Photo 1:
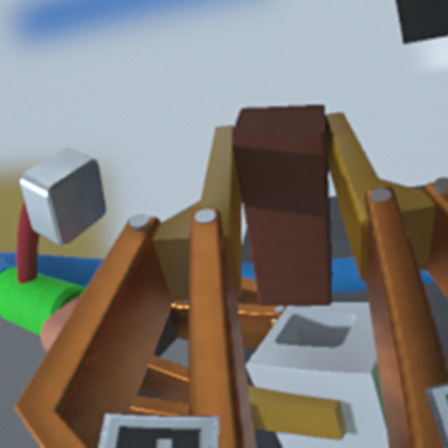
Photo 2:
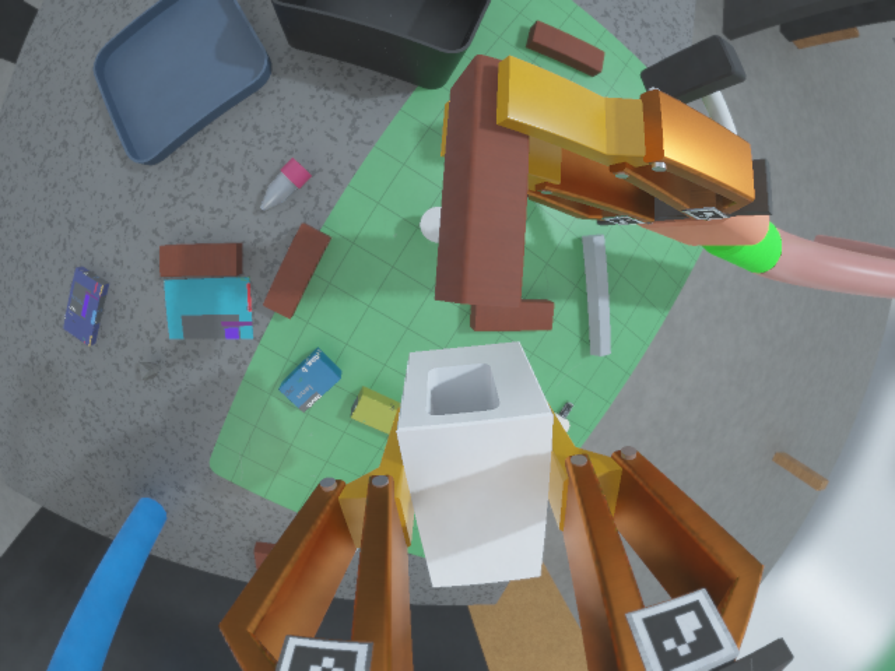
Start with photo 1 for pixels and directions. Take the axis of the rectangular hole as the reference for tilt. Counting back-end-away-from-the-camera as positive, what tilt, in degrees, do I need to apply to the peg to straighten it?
17 degrees

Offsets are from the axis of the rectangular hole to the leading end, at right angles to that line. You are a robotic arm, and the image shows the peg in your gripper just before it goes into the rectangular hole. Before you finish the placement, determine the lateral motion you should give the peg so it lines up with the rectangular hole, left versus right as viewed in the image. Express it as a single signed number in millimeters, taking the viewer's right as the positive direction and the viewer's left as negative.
+1.9 mm

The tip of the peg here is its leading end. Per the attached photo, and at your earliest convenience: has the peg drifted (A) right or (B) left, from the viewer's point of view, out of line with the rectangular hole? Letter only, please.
B

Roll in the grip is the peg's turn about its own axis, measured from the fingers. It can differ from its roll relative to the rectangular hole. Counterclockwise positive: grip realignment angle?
+10°

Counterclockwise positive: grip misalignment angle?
-10°

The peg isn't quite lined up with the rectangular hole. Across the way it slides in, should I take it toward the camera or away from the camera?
away

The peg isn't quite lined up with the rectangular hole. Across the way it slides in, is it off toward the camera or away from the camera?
toward

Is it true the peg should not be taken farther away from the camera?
No

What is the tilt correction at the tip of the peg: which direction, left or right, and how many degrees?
Right, 8°

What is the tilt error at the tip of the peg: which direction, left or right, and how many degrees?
Left, 8°

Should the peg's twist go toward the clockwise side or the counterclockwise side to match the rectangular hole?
clockwise

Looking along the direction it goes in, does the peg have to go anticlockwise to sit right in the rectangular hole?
No
